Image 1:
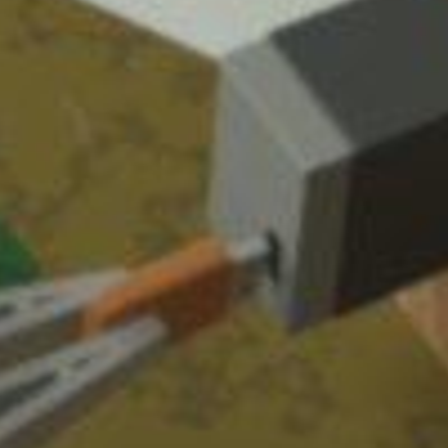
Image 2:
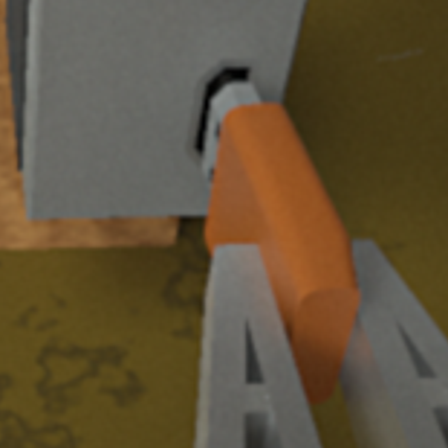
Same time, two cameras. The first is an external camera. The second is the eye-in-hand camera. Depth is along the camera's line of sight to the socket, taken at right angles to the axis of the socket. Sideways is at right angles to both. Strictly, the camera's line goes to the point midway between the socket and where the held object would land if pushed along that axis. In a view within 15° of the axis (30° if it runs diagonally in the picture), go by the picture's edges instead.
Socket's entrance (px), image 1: [272, 256]
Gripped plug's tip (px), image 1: [258, 262]
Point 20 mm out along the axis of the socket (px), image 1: [183, 295]
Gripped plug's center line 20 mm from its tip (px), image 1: [172, 300]
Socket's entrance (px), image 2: [219, 116]
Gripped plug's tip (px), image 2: [224, 132]
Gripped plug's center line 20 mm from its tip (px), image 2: [267, 233]
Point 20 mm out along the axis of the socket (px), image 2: [249, 226]
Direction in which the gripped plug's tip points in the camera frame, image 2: [-0.07, -0.69, 0.72]
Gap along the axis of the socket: 3.2 mm
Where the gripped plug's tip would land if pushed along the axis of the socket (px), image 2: [219, 115]
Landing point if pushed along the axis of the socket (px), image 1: [272, 256]
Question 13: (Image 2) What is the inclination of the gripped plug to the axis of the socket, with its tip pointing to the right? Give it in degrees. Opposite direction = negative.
-5
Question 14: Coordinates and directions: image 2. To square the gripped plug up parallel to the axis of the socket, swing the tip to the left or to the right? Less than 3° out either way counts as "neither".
Right
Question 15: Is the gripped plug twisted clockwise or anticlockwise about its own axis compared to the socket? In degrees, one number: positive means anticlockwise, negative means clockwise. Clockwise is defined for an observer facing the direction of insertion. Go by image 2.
1
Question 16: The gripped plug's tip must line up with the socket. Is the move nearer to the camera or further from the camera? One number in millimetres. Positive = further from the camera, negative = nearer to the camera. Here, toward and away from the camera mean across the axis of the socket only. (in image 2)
0.0
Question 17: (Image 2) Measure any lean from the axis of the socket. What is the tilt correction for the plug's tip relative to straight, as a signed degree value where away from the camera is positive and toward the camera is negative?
-4°
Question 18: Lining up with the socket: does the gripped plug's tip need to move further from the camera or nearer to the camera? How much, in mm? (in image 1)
0.0 mm
